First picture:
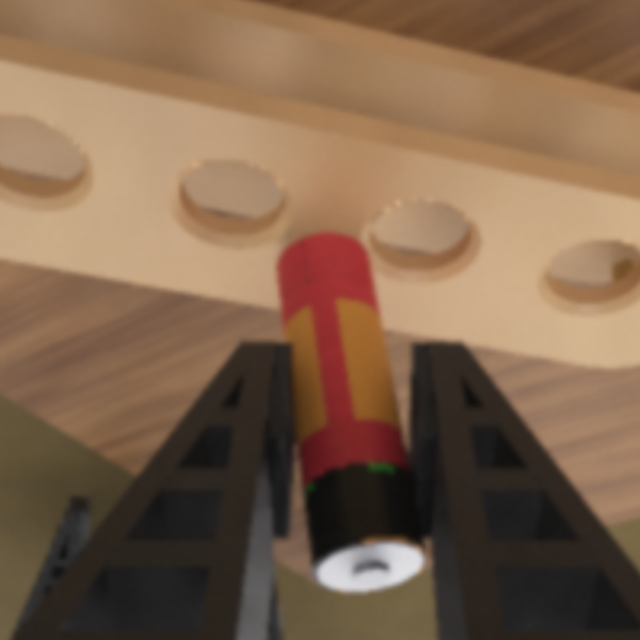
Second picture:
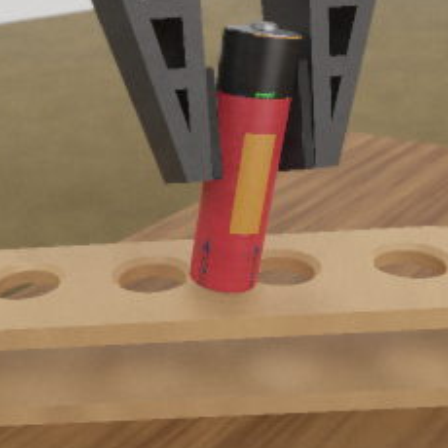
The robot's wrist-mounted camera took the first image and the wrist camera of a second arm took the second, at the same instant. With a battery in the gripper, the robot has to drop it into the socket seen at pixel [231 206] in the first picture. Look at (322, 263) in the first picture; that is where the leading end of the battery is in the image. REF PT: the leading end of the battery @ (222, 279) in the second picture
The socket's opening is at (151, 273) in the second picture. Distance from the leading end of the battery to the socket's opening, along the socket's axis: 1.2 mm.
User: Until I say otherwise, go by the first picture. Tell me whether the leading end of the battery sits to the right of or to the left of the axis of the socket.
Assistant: Right
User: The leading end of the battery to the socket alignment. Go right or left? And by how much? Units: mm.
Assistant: 14.2 mm left
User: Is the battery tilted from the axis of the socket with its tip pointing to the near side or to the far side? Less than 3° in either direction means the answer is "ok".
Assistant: ok
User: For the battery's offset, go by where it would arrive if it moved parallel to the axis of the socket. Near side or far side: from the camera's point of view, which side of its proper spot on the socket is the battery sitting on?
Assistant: Far side
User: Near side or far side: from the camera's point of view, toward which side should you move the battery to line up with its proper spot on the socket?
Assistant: Near side
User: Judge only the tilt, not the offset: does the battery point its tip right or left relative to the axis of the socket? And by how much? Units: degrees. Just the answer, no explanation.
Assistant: 10° left
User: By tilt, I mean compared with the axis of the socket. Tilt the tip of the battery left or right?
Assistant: Right
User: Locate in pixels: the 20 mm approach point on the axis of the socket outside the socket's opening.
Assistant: (215, 315)
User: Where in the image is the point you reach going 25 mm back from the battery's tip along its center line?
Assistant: (344, 399)
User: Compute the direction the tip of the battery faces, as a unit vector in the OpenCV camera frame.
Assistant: [-0.13, -0.81, 0.57]
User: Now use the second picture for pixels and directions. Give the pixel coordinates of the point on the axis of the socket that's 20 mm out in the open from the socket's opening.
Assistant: (145, 188)
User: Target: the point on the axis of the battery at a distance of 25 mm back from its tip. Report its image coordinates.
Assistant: (241, 164)
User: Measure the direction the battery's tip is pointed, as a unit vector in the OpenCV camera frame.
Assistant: [-0.10, 0.89, 0.44]
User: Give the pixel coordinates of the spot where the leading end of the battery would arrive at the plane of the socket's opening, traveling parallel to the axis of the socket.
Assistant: (222, 284)
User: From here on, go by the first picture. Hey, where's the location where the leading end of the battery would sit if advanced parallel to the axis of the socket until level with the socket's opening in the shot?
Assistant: (323, 257)
